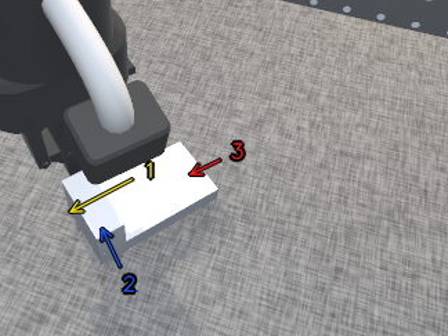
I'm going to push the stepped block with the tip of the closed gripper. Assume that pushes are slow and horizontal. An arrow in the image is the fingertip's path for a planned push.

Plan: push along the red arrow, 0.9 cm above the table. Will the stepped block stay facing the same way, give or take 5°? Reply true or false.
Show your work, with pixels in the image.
The push goes from [220, 160] to [190, 174].
In the image, it goes mostly left.
The center of mass is at [130, 202].
The push's line passes through the center of mass.
Pushing left, through the center of mass, slides it with almost no turn.
Answer: true
